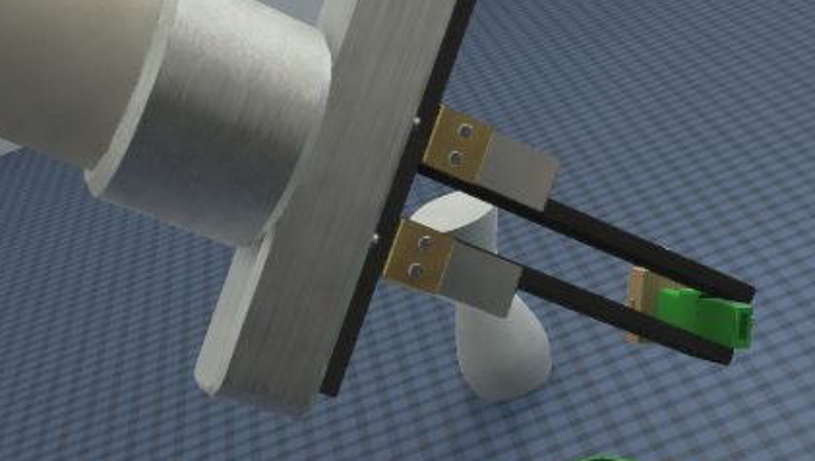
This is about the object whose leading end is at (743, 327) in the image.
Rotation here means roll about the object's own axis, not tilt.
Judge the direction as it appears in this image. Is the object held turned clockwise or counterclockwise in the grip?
counterclockwise
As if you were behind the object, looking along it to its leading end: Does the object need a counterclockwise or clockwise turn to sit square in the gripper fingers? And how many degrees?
18° counterclockwise
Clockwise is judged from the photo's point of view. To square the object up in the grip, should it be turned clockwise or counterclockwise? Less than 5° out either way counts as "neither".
clockwise
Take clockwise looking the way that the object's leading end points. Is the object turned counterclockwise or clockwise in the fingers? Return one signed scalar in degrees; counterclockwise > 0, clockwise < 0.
-18
